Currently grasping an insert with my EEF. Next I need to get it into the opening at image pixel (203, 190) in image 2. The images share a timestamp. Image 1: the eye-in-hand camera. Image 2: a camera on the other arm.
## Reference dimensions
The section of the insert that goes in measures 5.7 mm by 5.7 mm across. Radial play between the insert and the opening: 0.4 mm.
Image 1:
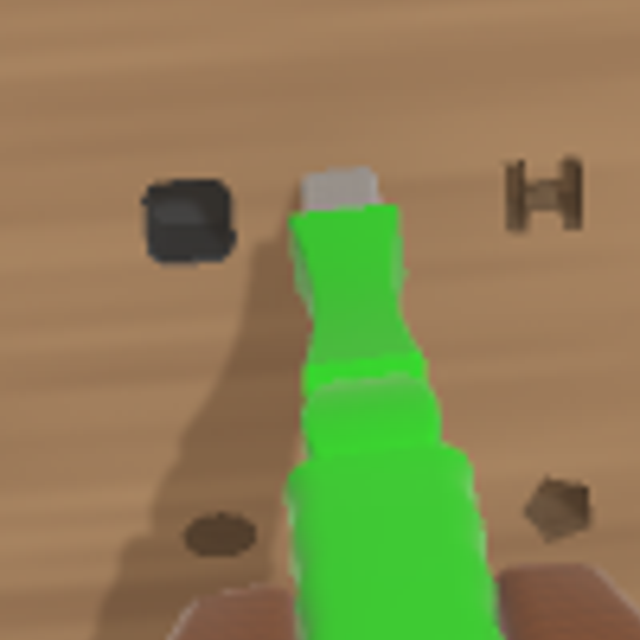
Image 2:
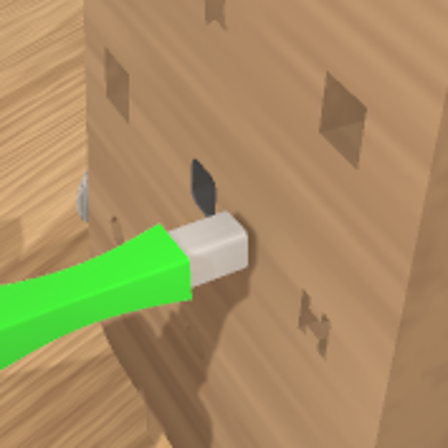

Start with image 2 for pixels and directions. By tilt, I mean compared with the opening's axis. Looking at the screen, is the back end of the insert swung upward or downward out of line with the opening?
downward
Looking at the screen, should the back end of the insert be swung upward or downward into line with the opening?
upward
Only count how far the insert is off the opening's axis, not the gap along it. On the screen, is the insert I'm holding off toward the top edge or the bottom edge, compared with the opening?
bottom
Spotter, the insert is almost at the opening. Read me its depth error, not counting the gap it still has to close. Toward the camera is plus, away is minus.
+9.5 mm
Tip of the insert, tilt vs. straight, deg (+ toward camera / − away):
1.7°
